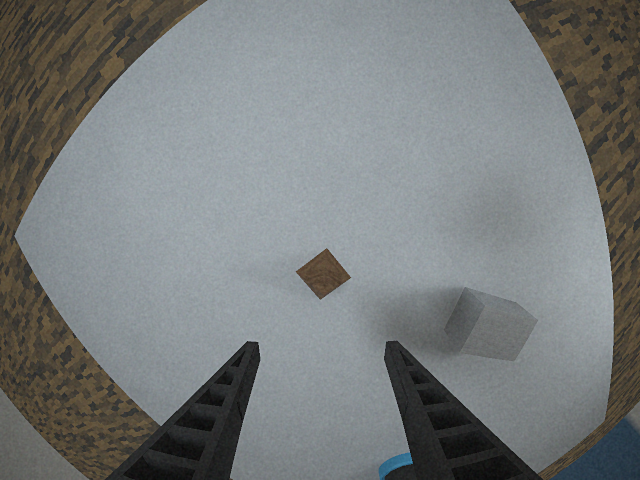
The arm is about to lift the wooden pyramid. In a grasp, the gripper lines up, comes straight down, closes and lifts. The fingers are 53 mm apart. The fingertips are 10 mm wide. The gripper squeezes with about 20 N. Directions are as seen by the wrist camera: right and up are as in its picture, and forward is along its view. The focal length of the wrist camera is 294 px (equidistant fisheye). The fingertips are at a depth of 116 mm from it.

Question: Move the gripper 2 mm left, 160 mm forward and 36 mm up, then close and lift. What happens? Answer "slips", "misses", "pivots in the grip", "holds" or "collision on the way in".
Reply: slips

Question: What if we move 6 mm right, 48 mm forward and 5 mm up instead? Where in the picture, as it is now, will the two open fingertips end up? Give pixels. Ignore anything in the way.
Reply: (286, 312) and (377, 311)

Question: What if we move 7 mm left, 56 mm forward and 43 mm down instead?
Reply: (269, 379) and (352, 380)

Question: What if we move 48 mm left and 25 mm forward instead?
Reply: (182, 327) and (278, 333)

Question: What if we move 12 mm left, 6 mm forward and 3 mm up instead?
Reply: (236, 338) and (355, 340)

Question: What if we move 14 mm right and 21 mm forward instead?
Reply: (296, 336) and (403, 333)

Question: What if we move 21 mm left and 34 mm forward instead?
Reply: (235, 326) and (333, 328)

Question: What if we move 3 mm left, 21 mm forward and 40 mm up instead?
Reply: (259, 254) and (371, 253)

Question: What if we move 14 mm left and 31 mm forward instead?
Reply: (245, 328) and (345, 329)
